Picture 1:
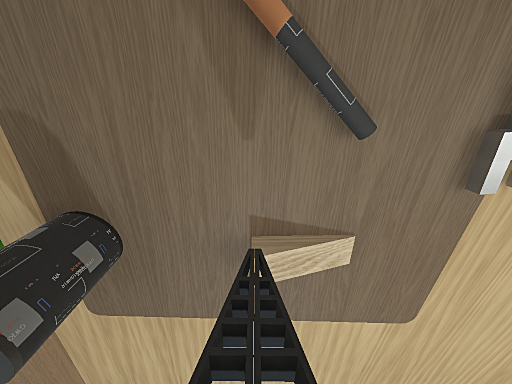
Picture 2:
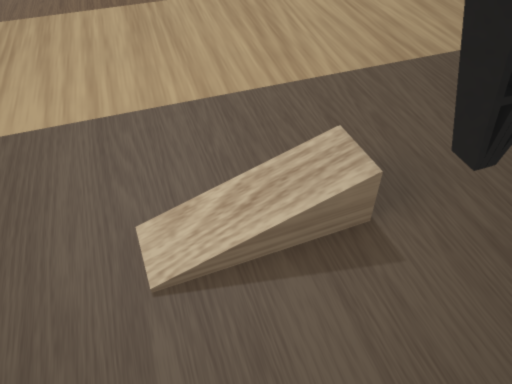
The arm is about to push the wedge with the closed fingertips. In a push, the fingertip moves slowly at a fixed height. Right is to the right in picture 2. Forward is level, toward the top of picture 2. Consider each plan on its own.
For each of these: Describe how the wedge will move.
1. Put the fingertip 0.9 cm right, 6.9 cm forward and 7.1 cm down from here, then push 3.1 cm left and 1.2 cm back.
It slides along with almost no turn.
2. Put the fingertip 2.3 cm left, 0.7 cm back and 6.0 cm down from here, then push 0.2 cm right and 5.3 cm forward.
It slides, and turns counterclockwise by about 15° (seen from above).
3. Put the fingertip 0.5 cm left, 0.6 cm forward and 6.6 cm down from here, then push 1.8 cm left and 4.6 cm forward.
It slides, and turns counterclockwise by about 20° (seen from above).
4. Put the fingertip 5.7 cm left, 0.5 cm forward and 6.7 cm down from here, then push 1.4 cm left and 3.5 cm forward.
It slides, and turns clockwise by about 25° (seen from above).
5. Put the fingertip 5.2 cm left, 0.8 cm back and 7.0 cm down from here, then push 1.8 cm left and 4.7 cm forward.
It slides, and turns clockwise by about 25° (seen from above).
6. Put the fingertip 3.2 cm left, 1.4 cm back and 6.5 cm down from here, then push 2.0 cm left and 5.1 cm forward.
It slides along with almost no turn.
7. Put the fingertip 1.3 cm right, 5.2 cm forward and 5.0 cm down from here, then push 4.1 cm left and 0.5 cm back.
It slides along with almost no turn.
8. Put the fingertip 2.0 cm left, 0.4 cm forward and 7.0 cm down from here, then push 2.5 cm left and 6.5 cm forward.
It slides, and turns counterclockwise by about 35° (seen from above).
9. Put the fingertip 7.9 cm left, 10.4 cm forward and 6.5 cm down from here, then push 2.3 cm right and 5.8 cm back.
It slides along with almost no turn.
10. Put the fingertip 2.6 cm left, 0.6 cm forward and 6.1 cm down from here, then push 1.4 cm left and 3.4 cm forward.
It slides, and turns counterclockwise by about 10° (seen from above).
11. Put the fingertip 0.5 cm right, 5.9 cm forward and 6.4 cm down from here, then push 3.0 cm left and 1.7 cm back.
It slides, and turns clockwise by about 10° (seen from above).
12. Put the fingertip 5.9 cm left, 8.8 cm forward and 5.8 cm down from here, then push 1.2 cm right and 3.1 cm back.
It slides, and turns clockwise by about 10° (seen from above).
